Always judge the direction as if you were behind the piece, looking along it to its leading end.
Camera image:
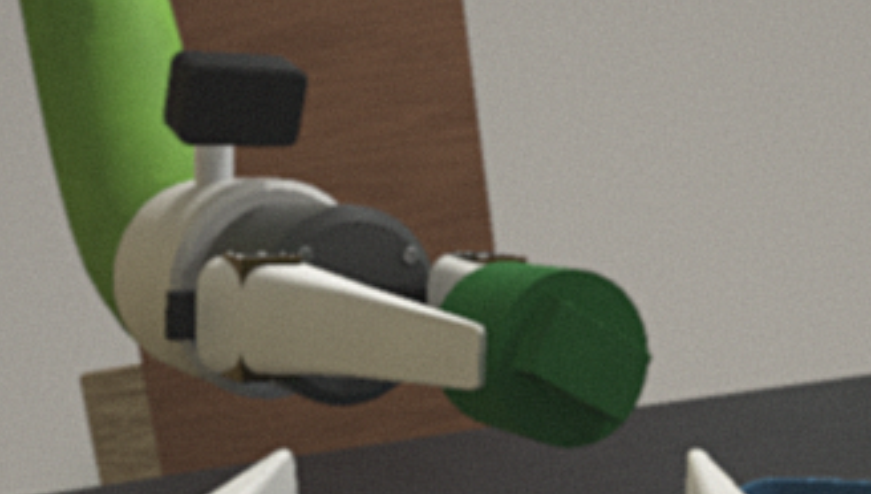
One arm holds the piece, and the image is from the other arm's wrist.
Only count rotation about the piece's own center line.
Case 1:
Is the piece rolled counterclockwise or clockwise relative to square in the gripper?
Counterclockwise
